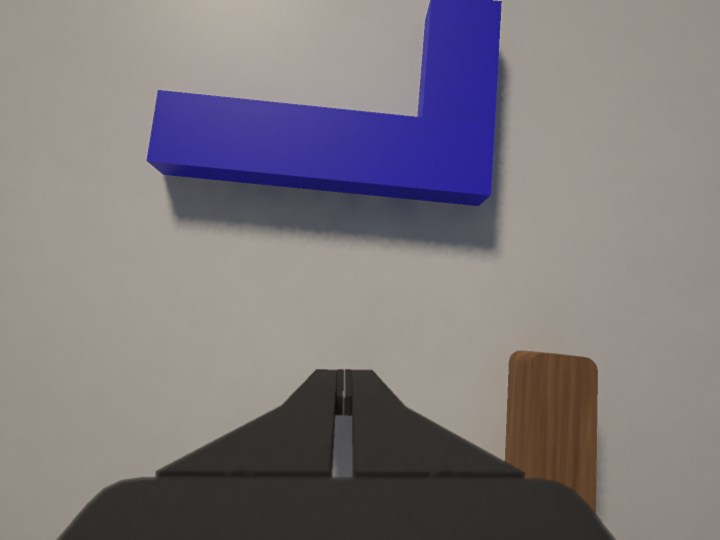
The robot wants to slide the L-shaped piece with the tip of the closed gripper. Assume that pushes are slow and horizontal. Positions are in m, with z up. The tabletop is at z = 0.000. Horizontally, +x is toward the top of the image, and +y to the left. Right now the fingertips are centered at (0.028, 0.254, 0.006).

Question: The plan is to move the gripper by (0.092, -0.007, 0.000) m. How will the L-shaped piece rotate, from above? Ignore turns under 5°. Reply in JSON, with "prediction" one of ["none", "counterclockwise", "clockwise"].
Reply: {"prediction": "none"}

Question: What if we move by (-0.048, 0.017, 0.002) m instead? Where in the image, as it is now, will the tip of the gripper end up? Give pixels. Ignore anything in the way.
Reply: (290, 532)

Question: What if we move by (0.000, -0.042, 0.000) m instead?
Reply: (467, 377)

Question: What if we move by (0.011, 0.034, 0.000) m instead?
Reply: (242, 345)
